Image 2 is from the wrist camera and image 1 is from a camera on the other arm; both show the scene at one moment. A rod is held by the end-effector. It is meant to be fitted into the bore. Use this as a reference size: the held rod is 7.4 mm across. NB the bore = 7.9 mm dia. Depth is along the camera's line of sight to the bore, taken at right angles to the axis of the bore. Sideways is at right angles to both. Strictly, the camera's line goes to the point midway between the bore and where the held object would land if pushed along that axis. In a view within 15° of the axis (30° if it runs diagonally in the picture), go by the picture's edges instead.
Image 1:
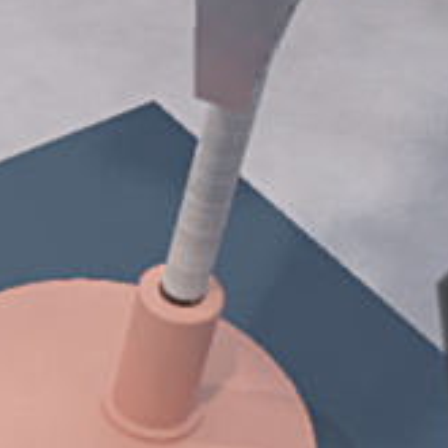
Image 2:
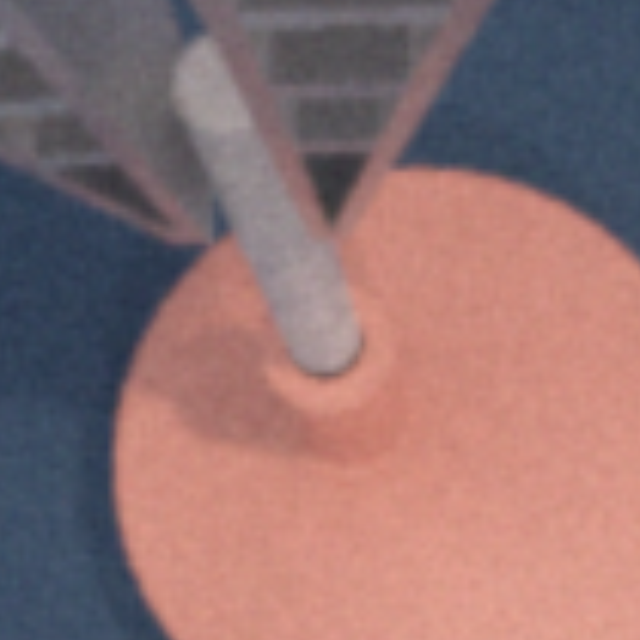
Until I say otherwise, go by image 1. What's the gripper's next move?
It's lined up and straight, so push it straight in.
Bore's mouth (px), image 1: (181, 291)
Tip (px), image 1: (183, 286)
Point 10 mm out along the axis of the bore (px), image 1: (193, 249)
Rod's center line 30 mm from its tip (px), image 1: (220, 153)
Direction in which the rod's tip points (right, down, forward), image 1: [-0.03, 0.69, 0.72]
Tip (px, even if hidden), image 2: (324, 339)
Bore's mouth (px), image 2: (325, 343)
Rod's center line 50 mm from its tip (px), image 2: (252, 145)
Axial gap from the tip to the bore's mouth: 1.1 mm
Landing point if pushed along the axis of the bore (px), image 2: (325, 342)
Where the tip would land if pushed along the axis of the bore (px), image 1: (182, 291)

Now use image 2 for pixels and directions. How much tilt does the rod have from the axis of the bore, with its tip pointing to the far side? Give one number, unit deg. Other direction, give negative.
0

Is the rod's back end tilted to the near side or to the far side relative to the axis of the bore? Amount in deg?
0°
